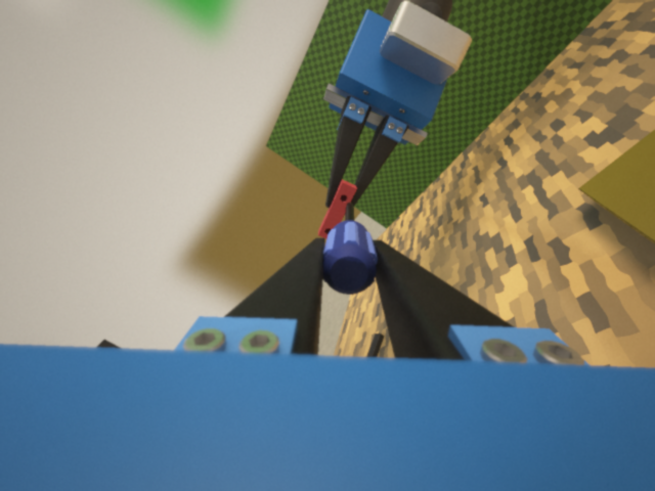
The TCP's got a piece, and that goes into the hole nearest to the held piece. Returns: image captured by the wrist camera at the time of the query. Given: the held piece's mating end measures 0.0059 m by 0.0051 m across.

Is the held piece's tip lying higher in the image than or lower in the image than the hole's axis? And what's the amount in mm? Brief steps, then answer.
Tip at [349, 205], hole at [343, 198]
Gap along the axis ≈ 23.6 mm
Pushed straight in, it lands at [348, 199]
Its miss has a component of 0.9 px down in the image
Scale that way ≈ 1.2 px/mm
Offset = 0.9 / 1.2 = 0.8 mm
So: Lower, 0.8 mm
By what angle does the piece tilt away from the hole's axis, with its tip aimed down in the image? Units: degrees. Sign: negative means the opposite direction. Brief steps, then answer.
Tip at [349, 205]
50 mm back along its center line: [349, 221]
If it were straight, that would be at [354, 224]
The difference has a component of 2.8 px up in the image
At about 1.64 px/mm, that's 2.8 / 1.64 = 1.7 mm
Its tail end leans asin(1.7 / 50) = 2° that way, so its tip points down in the image
So: 2
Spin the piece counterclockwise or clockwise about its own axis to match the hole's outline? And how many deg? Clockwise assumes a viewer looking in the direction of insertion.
Hard to tell from this view: somewhere between 33° clockwise and 1° counterclockwise. I'd look again from closer, or from another side.
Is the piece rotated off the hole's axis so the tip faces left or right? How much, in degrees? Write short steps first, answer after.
Tip at [349, 205]
50 mm back along its center line: [349, 221]
If it were straight, that would be at [354, 224]
The difference has a component of 4.8 px left
At about 1.7 px/mm, that's 4.8 / 1.7 = 2.8 mm
Its tail end leans asin(2.8 / 50) = 3° that way, so its tip points right
So: Right, 3°
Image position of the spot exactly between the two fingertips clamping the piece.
[347, 247]
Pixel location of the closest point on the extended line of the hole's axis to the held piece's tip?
[344, 204]
